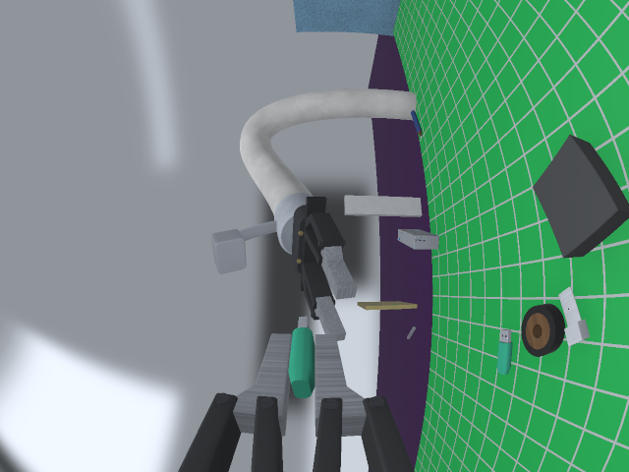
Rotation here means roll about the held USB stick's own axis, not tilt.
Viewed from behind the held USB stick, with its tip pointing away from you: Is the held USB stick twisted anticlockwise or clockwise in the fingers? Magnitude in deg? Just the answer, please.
Anticlockwise, 8°
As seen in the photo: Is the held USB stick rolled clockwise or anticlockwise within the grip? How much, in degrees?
Anticlockwise, 8°
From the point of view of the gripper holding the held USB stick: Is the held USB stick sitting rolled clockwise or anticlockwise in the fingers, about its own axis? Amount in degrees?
Anticlockwise, 8°
